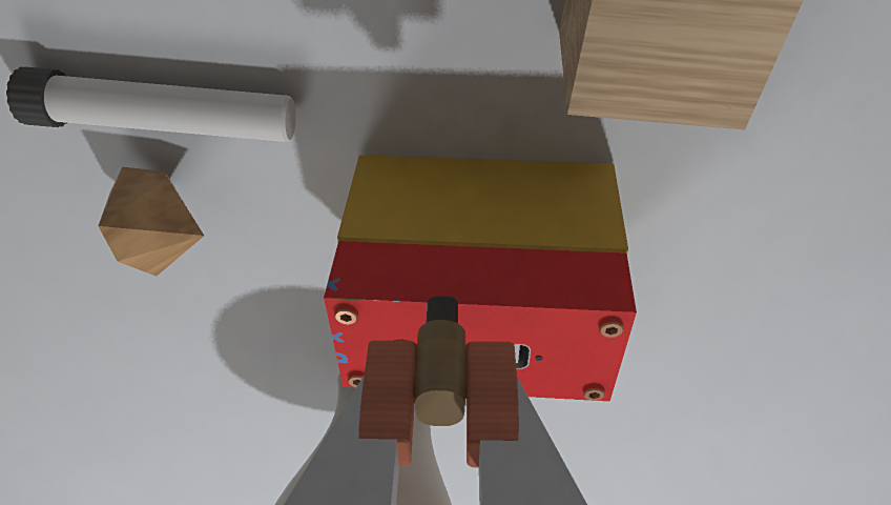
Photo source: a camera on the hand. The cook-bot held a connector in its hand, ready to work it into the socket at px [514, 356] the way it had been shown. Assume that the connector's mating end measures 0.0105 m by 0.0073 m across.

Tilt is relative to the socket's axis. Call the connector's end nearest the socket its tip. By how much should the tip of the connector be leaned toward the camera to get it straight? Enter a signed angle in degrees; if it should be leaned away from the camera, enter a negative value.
5°

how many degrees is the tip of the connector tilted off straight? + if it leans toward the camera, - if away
-5°

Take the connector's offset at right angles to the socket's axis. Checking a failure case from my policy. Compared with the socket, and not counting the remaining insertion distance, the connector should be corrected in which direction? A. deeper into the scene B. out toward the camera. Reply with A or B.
A

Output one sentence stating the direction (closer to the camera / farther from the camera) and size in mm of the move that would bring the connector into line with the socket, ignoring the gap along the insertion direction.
Move it 27.5 mm farther from the camera.

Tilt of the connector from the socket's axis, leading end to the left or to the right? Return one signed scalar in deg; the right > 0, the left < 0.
-3

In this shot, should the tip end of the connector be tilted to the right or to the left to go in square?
It should be tilted to the right.
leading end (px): [442, 311]
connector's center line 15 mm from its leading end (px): [441, 359]
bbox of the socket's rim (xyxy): [500, 344, 529, 367]
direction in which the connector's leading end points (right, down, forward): [0.02, -0.65, 0.76]
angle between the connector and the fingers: 0 degrees
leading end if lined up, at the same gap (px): [514, 380]
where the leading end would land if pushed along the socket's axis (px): [445, 286]
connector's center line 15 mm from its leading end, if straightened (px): [437, 363]
